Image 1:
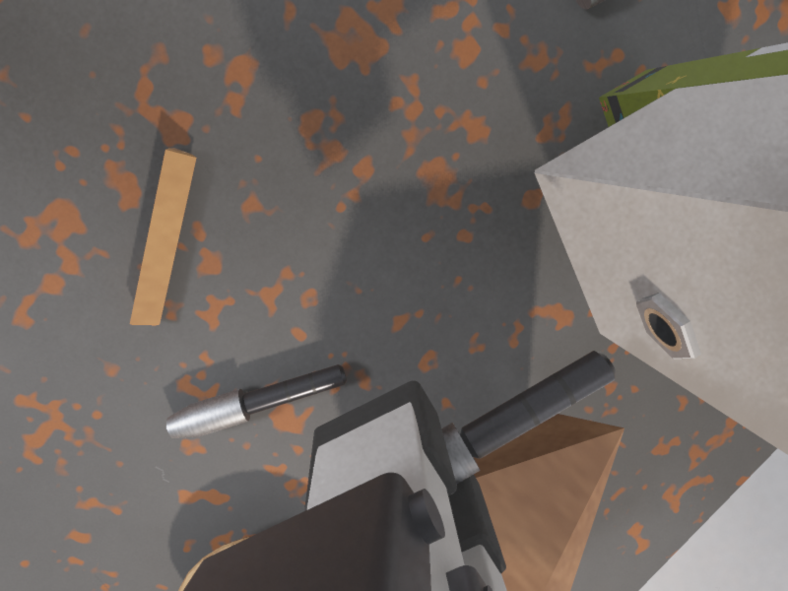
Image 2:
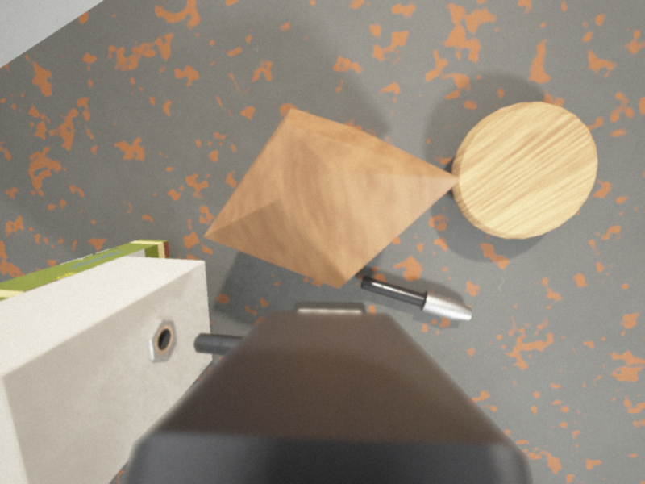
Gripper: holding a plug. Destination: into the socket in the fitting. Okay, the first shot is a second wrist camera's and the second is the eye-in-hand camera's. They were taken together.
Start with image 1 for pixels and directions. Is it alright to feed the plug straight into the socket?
Yes. It's lined up and straight, so push it straight in.
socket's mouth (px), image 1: [662, 329]
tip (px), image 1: [607, 363]
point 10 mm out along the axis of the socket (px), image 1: [615, 357]
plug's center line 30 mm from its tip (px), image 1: [466, 445]
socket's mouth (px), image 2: [164, 339]
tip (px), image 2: [197, 342]
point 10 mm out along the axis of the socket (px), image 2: [192, 342]
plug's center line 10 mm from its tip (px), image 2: [226, 345]
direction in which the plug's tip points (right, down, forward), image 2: [-0.99, -0.04, 0.15]
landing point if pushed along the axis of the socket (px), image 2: [164, 339]
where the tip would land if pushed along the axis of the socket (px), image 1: [662, 330]
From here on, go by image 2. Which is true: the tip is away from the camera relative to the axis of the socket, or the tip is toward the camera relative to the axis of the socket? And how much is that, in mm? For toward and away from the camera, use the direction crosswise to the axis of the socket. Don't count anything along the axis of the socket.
toward, 0.2 mm
